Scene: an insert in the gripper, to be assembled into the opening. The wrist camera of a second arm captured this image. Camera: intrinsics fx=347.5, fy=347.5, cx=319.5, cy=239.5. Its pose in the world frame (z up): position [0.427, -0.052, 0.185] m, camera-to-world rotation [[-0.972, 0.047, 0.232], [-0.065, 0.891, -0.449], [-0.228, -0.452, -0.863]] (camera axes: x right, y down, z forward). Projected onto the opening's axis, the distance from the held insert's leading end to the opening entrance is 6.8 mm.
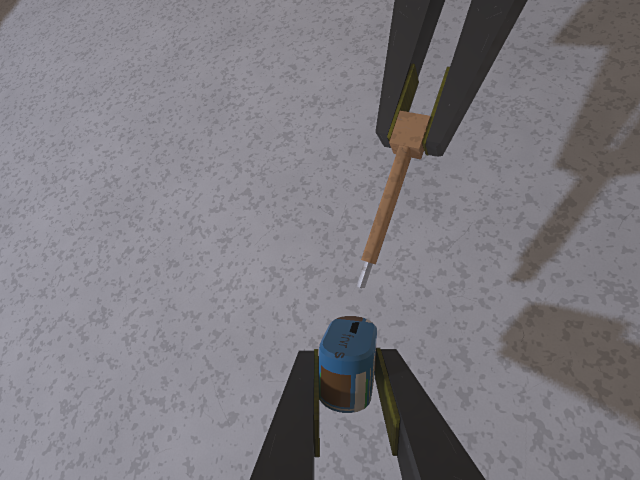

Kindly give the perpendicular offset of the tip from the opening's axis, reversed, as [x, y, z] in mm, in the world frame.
[-0.6, 13.2, 16.8]
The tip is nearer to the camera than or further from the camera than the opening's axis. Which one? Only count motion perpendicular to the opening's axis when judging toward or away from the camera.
Further
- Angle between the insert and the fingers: 0 degrees
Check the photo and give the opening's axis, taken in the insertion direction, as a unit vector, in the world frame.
[0.11, 0.78, -0.61]
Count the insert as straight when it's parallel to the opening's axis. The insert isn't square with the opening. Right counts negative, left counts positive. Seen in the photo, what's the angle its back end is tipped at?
-16°
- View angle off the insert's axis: 85 degrees
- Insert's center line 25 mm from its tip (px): [380, 226]
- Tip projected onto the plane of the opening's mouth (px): [359, 303]
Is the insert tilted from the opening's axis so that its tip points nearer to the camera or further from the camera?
Nearer
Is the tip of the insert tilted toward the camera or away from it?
toward
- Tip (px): [360, 287]
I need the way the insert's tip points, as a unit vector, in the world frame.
[0.35, 0.87, -0.35]
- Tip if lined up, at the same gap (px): [355, 308]
